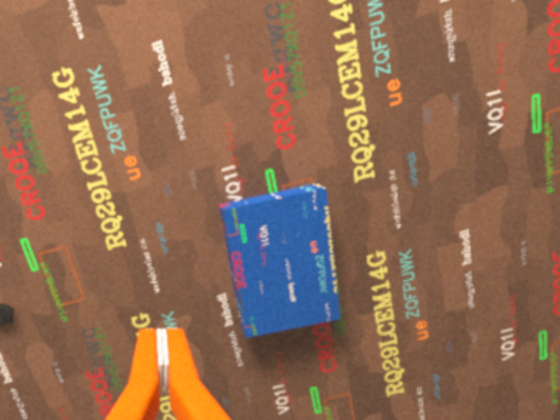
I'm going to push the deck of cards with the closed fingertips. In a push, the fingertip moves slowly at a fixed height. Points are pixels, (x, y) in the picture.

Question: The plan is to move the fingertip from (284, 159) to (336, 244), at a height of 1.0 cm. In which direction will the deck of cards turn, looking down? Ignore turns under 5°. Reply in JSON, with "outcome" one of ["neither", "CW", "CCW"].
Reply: {"outcome": "CW"}
